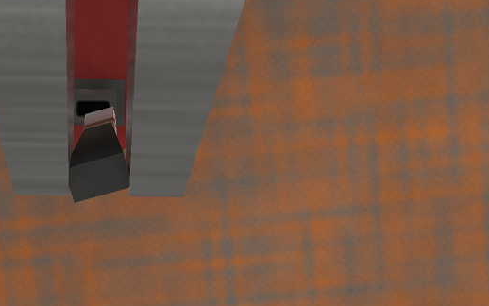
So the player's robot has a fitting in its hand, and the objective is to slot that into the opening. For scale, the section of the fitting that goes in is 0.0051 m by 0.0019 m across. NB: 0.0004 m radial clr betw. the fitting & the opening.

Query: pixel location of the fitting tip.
(100, 115)
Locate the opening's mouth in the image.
(93, 108)
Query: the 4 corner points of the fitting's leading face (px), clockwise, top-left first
(84, 114), (112, 106), (115, 116), (87, 124)
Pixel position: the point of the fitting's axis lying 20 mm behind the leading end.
(99, 141)
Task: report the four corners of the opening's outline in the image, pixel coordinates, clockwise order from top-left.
(77, 101), (108, 102), (108, 115), (77, 115)
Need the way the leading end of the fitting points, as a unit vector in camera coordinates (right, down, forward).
[0.01, -0.20, 0.98]
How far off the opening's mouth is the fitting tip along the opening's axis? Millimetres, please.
Unclear from nearly end-on: probably 1 to 16 mm. A side view would help.
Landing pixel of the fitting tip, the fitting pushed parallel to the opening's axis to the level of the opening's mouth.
(100, 109)
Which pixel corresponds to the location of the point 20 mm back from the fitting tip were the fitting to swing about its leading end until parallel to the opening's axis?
(100, 128)
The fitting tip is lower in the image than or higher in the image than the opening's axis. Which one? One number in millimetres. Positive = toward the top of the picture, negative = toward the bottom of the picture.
-0.2
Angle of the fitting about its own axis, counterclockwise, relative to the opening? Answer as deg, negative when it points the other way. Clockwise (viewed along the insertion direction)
+17
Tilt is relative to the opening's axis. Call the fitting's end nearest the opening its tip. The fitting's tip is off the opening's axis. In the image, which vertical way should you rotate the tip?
Down
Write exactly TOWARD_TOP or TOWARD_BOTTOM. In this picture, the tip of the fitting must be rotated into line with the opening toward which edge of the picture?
TOWARD_BOTTOM
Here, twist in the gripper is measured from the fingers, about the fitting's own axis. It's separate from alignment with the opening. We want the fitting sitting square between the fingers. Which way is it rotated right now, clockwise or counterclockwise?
Right now it's rotated counterclockwise, by 17°.
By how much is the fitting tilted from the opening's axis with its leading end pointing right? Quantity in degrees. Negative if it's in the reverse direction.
0
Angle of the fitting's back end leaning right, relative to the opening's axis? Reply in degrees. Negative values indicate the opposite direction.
0
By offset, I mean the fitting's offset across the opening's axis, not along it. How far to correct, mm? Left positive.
1.4 mm
